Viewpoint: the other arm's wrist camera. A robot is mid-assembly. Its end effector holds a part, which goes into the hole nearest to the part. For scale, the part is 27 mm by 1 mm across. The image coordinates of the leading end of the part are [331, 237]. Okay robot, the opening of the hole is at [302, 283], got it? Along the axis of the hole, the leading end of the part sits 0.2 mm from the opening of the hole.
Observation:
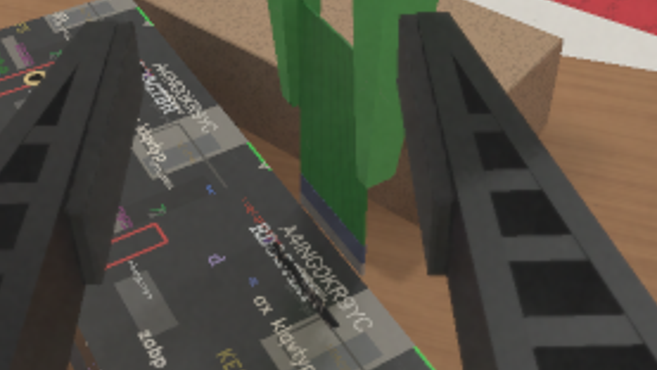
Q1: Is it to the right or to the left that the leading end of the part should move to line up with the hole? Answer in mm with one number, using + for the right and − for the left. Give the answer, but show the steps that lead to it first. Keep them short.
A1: Tip at [331, 237], hole at [302, 283]
Gap along the axis ≈ 0.2 mm
Pushed straight in, it lands at [331, 237]
Its miss has a component of 29.3 px to the right
Scale that way ≈ 4.37 px/mm
Offset = 29.3 / 4.37 = 6.7 mm
So: -6.7
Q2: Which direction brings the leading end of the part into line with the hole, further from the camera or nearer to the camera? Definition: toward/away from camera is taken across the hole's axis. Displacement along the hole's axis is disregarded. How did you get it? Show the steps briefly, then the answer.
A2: Tip at [331, 237], hole at [302, 283]
Gap along the axis ≈ 0.2 mm
Pushed straight in, it lands at [331, 237]
Its miss has a component of 45.5 px further from the camera
Scale that way ≈ 3.34 px/mm
Offset = 45.5 / 3.34 = 13.6 mm
So: nearer
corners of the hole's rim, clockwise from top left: [268, 244], [275, 241], [338, 325], [331, 329]
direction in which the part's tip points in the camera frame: [0.02, 0.77, 0.63]
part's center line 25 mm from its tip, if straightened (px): [332, 159]
